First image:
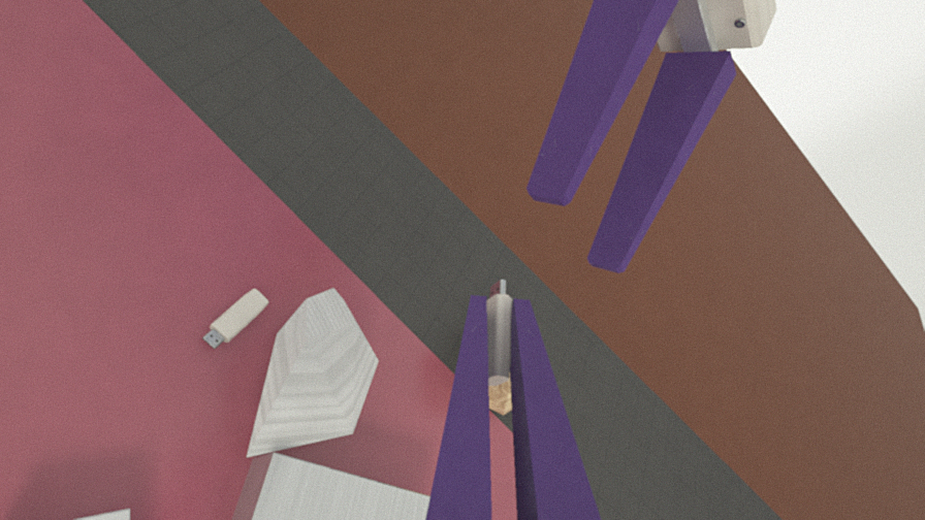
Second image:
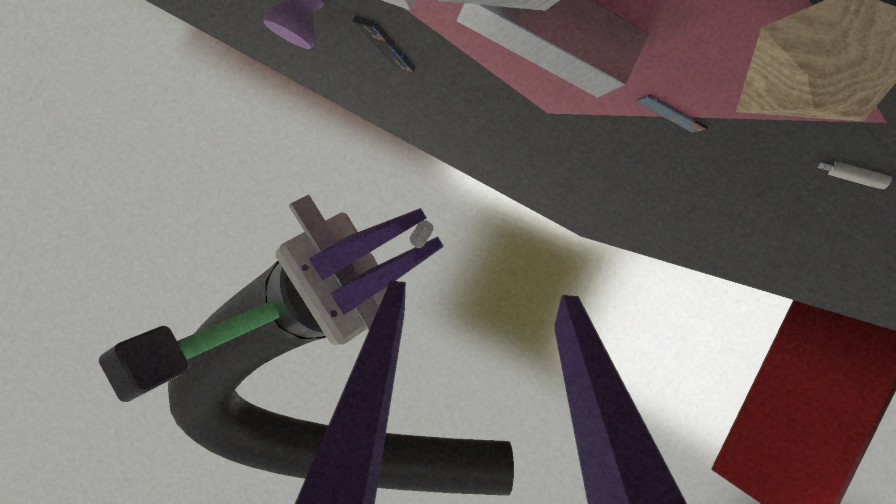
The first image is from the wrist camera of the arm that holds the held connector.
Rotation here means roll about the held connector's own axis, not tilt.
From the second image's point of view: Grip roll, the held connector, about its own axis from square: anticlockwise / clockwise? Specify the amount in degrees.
anticlockwise, 26°
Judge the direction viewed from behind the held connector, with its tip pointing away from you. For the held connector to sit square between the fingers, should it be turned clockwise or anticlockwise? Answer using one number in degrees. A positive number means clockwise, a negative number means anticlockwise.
-26
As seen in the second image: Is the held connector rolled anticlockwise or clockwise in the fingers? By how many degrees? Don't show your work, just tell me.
anticlockwise, 26°
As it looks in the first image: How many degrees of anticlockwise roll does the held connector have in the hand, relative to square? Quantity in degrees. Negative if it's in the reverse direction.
-26
